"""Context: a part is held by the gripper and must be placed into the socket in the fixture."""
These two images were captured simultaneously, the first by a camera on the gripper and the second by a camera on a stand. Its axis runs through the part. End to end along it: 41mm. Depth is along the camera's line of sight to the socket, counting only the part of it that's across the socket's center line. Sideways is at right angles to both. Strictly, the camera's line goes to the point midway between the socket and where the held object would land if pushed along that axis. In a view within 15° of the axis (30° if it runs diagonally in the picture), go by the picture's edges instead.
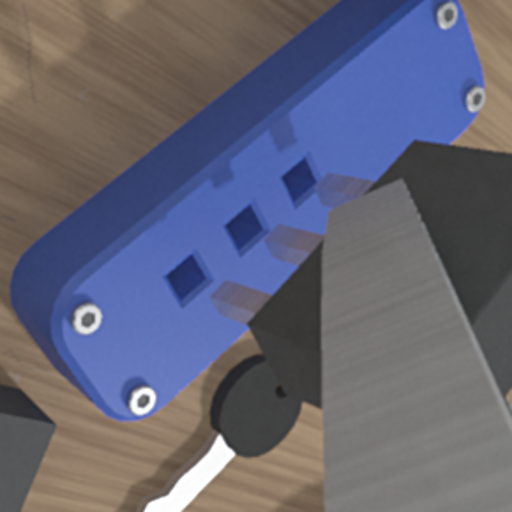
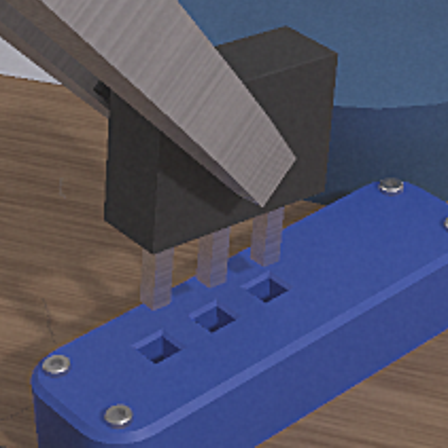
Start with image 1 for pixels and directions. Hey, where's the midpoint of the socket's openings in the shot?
(247, 228)
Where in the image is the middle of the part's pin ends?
(275, 240)
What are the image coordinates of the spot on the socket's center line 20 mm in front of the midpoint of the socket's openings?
(333, 267)
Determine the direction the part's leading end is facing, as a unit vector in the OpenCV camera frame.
[-0.65, -0.14, 0.75]
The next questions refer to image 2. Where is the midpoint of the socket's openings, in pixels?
(214, 315)
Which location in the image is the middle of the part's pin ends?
(211, 280)
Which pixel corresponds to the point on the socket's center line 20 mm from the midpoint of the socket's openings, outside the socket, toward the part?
(209, 219)
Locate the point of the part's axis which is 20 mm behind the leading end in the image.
(218, 176)
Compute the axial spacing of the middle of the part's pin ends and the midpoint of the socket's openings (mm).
7.4
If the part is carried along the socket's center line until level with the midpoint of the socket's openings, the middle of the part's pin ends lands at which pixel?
(212, 315)
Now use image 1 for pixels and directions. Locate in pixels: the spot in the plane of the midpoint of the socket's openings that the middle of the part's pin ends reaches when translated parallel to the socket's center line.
(246, 227)
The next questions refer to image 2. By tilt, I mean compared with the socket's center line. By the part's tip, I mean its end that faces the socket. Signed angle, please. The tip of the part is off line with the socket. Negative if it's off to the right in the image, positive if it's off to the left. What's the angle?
6°
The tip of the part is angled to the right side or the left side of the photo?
It is angled to the left side.
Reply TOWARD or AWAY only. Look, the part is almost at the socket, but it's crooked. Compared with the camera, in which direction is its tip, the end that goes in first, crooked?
TOWARD
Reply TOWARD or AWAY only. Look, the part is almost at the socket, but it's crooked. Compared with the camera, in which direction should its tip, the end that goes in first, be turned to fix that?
AWAY
